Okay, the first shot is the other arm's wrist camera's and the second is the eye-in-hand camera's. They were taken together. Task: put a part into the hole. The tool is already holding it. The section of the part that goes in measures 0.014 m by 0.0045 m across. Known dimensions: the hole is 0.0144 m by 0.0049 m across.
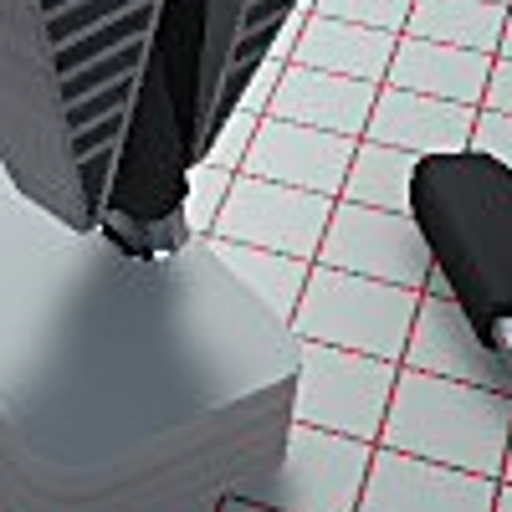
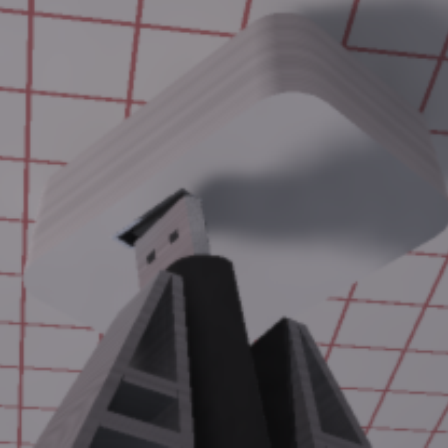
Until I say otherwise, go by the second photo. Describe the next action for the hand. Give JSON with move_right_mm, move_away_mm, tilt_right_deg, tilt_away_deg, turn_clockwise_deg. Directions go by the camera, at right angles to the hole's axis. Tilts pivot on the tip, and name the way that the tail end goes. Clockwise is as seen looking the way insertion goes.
{"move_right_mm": -1.5, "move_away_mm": 3.1, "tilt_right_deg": -12, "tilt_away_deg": -11, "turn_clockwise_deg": 12}
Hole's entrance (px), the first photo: (120, 226)
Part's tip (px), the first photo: (140, 228)
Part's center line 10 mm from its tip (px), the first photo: (128, 178)
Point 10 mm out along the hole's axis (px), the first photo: (125, 169)
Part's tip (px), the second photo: (171, 220)
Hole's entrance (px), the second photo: (160, 222)
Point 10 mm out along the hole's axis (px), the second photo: (156, 283)
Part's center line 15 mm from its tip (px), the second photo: (187, 325)
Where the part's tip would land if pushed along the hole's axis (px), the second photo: (171, 209)
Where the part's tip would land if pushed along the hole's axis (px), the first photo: (139, 238)

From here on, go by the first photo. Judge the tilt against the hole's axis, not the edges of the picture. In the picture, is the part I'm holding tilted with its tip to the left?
No

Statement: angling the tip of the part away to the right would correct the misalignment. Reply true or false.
false
